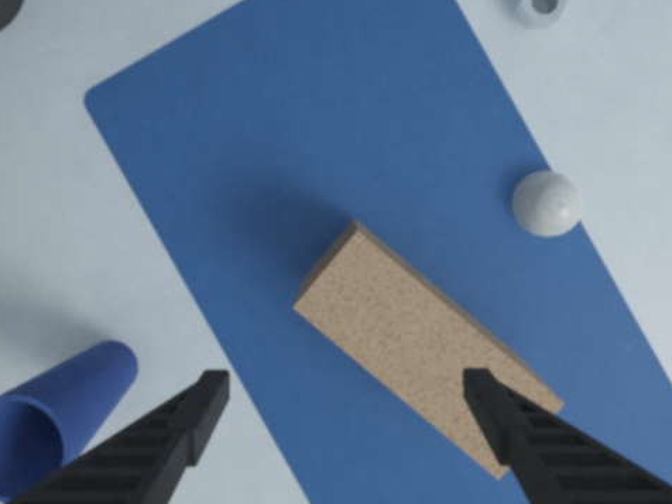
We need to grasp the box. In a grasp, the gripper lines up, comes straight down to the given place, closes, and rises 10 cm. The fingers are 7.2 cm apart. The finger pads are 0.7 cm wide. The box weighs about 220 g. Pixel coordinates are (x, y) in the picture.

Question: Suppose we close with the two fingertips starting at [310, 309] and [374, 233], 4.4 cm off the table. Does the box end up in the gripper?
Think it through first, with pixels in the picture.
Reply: Way in: clear.
The fingers overlap it by 3.2 cm from their tips.
Width at the pads: 6.5 cm
Once gripped, the pads press on it head-on.
Weight: about 220 g
Center of mass: [418, 334], 7.3 cm horizontally from the middle of where it's gripped
The pads can hold that.
Answer: Yes.
